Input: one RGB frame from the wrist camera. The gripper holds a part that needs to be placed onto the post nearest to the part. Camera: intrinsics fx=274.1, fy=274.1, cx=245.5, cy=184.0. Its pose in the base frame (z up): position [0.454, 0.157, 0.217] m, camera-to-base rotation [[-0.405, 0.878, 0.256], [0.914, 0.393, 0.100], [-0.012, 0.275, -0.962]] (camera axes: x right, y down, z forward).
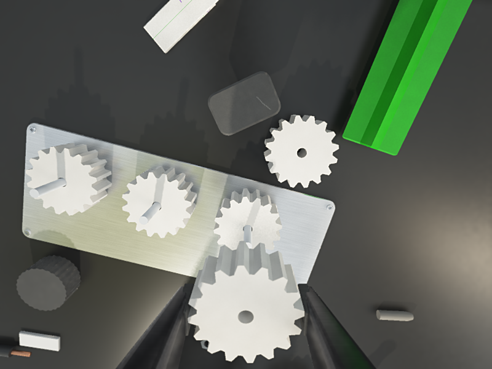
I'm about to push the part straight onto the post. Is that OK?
Yes. It's lined up and straight, so push it straight on.
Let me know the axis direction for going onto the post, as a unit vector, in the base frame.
[0.00, 0.00, -1.00]
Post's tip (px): x=247, y=246
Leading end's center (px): x=246, y=285
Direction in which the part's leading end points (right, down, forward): [0.01, -0.27, 0.96]
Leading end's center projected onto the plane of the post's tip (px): x=247, y=246
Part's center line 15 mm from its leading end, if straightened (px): x=245, y=305
